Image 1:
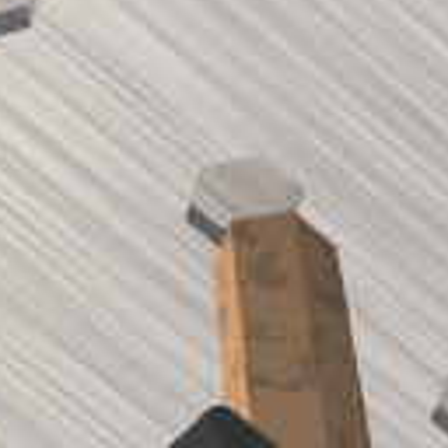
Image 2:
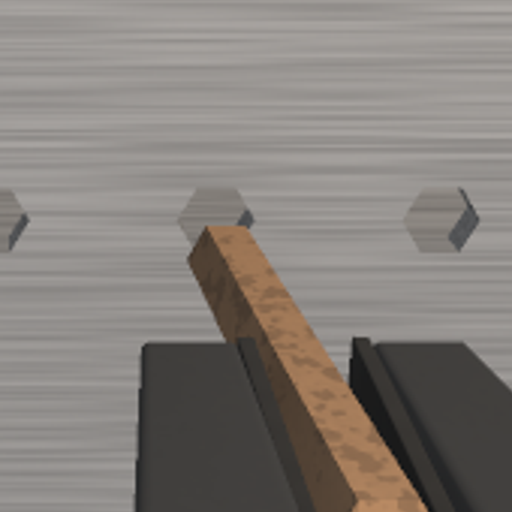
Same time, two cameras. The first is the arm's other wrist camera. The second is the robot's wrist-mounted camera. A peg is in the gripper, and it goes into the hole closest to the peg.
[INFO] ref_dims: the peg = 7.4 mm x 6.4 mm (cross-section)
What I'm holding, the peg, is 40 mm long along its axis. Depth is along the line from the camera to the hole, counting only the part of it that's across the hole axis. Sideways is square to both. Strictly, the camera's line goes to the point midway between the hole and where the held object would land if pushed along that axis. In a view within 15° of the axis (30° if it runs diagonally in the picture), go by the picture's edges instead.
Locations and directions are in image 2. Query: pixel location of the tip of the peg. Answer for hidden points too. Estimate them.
(225, 259)
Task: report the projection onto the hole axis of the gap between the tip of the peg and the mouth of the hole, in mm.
5.4 mm
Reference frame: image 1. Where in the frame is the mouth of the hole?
(244, 205)
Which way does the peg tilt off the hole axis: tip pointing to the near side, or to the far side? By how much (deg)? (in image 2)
far side, 7°
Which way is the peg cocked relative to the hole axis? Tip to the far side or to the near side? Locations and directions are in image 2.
far side
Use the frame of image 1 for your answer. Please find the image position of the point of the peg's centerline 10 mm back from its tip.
(291, 390)
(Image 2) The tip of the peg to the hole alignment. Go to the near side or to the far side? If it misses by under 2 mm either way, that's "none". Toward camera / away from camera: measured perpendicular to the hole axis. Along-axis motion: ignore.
none
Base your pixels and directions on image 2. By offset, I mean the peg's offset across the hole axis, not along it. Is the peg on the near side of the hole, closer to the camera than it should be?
No
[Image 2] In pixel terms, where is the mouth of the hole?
(215, 220)
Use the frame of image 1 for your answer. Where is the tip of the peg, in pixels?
(274, 255)
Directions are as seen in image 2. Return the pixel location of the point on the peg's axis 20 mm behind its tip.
(288, 372)
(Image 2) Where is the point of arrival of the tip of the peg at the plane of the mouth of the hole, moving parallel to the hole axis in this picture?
(212, 228)
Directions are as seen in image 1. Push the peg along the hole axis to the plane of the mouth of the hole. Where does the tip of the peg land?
(257, 199)
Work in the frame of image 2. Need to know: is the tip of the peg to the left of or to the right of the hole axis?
left
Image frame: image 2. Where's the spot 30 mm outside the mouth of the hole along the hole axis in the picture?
(312, 441)
